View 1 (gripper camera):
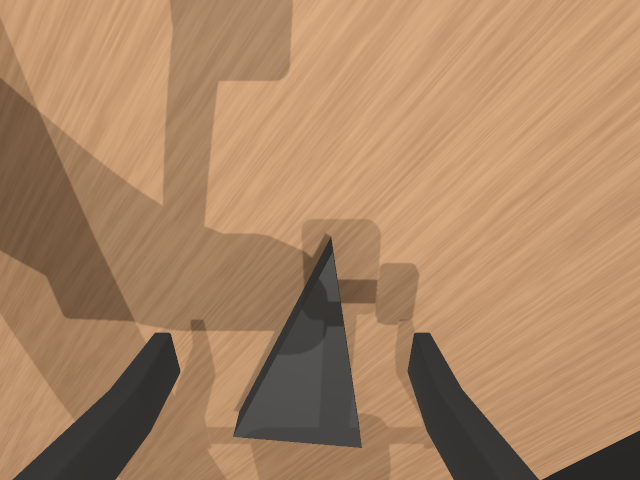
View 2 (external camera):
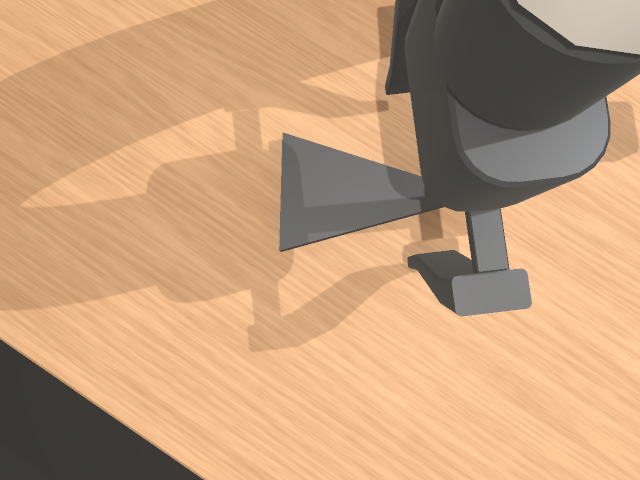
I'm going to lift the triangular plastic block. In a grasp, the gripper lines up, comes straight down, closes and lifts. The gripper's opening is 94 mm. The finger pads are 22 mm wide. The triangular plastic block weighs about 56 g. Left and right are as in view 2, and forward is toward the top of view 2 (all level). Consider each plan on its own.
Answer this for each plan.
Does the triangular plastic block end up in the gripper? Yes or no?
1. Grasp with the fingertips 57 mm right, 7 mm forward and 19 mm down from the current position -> No
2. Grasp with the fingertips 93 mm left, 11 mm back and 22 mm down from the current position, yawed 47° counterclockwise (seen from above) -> No
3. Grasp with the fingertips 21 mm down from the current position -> Yes
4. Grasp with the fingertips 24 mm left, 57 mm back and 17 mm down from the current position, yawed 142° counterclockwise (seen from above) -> No
